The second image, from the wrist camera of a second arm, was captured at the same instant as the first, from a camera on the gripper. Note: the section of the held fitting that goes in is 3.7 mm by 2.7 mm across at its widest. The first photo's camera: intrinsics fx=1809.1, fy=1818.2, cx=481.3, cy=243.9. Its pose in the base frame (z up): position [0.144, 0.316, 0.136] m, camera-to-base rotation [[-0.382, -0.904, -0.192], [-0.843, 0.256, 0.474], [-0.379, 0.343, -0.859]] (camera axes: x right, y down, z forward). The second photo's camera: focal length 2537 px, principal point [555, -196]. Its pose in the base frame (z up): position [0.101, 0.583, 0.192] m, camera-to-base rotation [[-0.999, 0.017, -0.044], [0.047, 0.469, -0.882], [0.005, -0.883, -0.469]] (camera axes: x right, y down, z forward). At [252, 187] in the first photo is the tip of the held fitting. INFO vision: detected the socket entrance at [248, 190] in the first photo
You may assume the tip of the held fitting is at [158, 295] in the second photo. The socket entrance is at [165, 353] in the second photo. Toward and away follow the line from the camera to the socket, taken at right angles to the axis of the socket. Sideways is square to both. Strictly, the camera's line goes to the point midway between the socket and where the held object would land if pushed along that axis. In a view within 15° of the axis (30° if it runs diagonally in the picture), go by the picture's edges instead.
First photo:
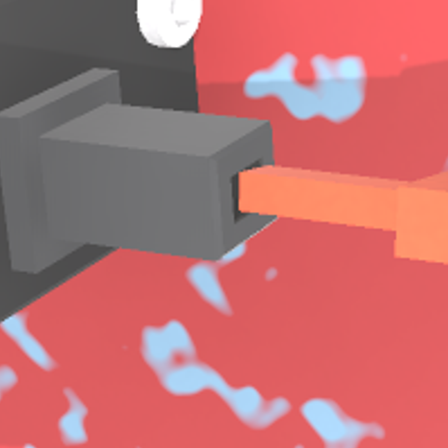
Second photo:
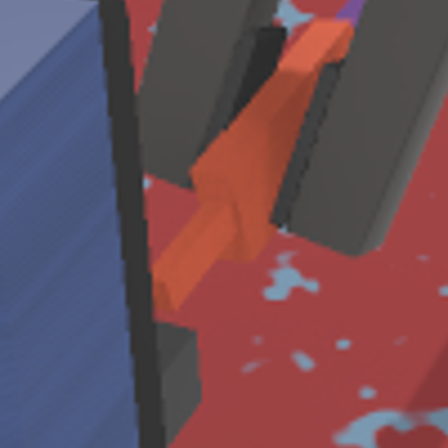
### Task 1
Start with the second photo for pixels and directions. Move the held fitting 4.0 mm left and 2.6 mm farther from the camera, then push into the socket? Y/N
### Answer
No. That move goes the wrong way. Turn the held fitting 11° counterclockwise, as seen from its back end. Shift the held fitting 4.0 mm right and 2.6 mm farther from the camera. Then guide it straight in.
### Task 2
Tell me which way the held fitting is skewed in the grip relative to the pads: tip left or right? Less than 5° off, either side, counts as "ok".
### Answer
ok
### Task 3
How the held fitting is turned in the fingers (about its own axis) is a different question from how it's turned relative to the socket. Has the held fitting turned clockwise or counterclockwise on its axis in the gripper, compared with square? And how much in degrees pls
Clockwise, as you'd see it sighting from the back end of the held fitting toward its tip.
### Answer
clockwise, 22°
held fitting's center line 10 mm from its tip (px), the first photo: [384, 203]
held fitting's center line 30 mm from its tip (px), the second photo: [292, 126]
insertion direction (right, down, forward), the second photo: [-0.35, 0.44, -0.83]
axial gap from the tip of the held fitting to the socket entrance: 2.9 mm
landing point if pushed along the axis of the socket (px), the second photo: [144, 313]
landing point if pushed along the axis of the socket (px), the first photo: [215, 183]
